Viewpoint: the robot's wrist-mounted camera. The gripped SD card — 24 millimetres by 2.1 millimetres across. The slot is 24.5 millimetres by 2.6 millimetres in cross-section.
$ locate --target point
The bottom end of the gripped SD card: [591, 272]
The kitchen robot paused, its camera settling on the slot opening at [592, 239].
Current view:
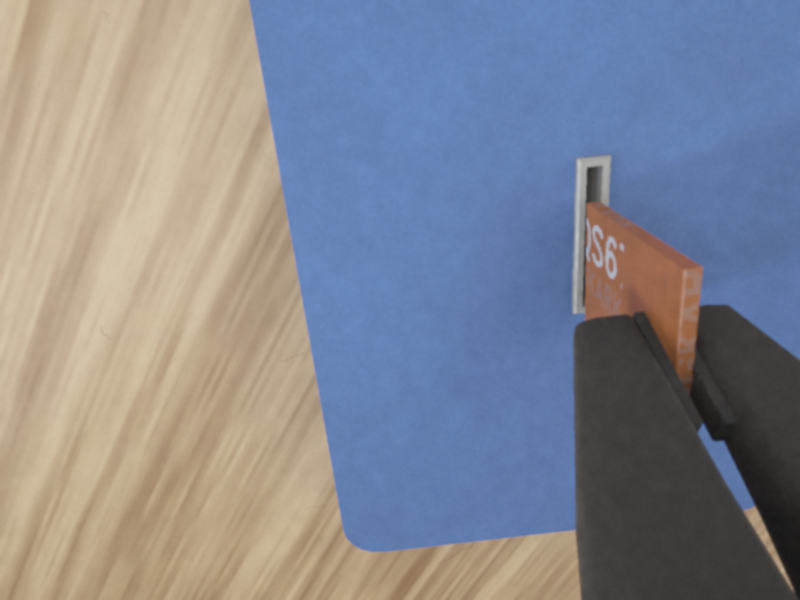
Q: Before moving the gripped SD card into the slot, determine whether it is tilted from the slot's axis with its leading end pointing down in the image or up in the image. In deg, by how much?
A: down, 1 degree
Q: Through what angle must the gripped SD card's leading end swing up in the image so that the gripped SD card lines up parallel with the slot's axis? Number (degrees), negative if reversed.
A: 1
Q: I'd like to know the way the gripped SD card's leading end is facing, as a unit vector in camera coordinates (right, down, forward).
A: [-0.04, -0.38, 0.92]
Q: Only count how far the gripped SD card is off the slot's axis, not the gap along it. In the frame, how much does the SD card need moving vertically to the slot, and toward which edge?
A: 5.0 mm, toward the top edge
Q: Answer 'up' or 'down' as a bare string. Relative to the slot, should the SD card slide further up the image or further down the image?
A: up
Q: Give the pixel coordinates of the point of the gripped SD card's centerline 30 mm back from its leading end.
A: [677, 357]
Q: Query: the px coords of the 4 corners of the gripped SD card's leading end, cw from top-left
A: [586, 202], [599, 201], [596, 336], [584, 337]
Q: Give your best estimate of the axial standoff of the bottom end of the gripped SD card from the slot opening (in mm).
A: 2.3 mm
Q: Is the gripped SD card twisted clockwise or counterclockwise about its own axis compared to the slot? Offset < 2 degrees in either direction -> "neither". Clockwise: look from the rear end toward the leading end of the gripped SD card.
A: neither
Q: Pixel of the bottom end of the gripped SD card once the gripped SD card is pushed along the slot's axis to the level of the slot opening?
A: [586, 267]
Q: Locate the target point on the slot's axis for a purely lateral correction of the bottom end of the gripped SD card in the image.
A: [597, 244]
